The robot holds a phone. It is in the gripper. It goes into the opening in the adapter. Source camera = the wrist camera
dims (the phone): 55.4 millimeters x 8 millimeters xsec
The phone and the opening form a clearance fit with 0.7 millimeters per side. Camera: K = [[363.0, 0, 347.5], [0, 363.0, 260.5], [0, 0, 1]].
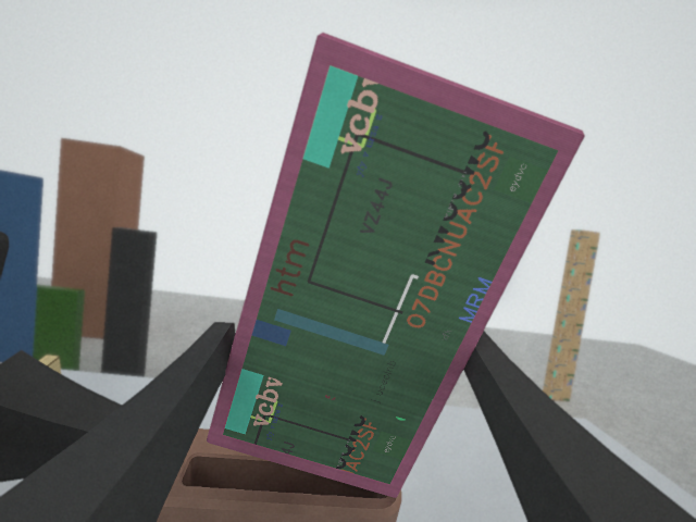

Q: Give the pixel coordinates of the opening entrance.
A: x=287, y=475

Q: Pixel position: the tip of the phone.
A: x=304, y=461

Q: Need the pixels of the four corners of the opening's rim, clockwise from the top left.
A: x=192, y=454, x=382, y=467, x=387, y=497, x=179, y=483

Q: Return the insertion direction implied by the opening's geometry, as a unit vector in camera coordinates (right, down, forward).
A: [-0.14, 0.93, 0.33]

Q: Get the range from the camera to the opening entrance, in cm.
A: 12.2 cm

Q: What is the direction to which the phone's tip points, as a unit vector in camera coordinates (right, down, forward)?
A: [-0.32, 0.90, 0.30]

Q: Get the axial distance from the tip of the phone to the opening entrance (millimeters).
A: 5.1 mm

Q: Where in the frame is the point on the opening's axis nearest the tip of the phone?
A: x=289, y=461

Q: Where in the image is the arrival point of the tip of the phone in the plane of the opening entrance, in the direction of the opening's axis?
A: x=302, y=474

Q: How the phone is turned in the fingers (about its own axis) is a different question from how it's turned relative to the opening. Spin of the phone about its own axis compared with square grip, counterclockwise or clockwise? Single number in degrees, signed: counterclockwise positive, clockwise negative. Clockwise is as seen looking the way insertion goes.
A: -2

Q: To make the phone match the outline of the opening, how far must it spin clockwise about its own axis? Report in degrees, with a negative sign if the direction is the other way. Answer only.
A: -5

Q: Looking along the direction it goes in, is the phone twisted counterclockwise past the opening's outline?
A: No.

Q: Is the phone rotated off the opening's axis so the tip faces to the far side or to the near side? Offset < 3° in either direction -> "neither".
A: neither

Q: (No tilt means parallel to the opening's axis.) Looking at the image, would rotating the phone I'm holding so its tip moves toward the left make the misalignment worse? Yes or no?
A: Yes

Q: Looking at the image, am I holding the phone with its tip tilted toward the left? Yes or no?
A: Yes
